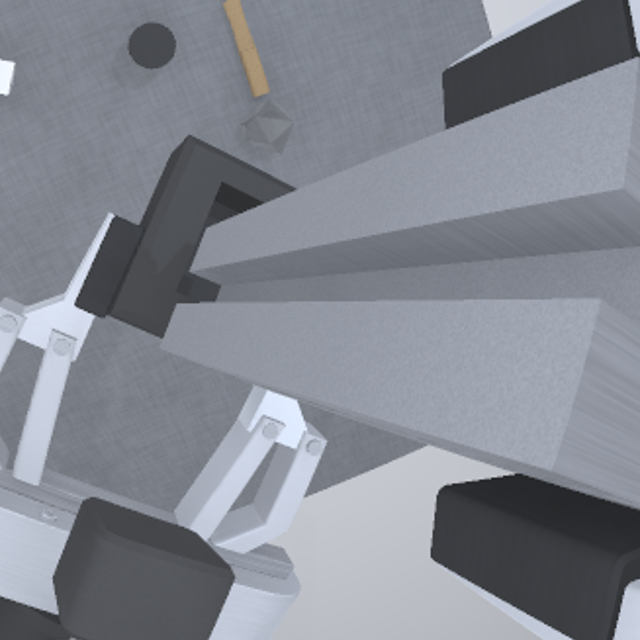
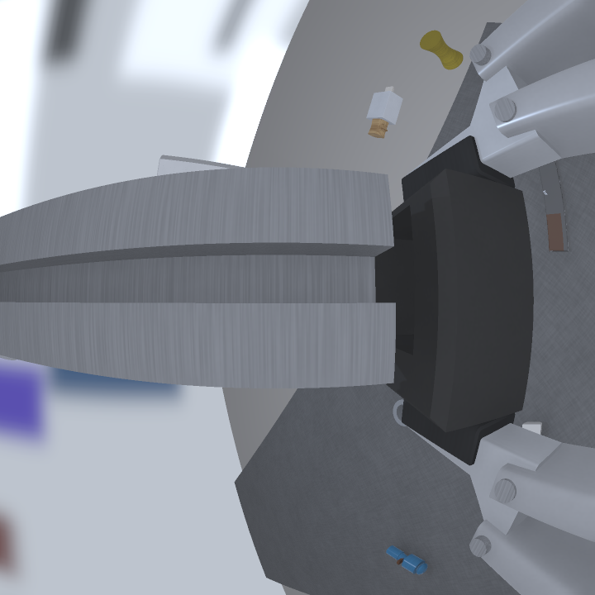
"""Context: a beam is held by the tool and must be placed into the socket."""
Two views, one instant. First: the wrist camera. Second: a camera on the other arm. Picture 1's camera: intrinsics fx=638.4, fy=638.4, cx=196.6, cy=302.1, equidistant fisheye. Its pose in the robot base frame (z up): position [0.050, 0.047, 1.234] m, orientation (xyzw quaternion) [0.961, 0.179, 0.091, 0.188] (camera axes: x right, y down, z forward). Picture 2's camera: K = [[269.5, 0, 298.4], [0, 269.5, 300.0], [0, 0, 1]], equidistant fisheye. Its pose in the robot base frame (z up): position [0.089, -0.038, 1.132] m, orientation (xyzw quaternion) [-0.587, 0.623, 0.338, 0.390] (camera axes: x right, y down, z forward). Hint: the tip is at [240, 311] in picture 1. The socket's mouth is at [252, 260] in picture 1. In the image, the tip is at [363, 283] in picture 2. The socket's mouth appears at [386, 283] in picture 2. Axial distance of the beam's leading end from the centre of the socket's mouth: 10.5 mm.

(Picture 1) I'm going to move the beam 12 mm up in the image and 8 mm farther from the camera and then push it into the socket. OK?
Yes. It's already straight, so go ahead.
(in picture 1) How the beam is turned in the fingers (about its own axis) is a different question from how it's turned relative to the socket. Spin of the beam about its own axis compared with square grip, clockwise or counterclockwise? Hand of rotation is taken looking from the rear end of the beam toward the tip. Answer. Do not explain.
clockwise
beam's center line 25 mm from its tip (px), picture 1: [280, 312]
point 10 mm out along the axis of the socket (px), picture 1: [266, 257]
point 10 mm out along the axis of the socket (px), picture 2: [348, 282]
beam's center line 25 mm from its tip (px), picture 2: [229, 283]
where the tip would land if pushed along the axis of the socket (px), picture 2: [412, 284]
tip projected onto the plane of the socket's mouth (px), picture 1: [227, 311]
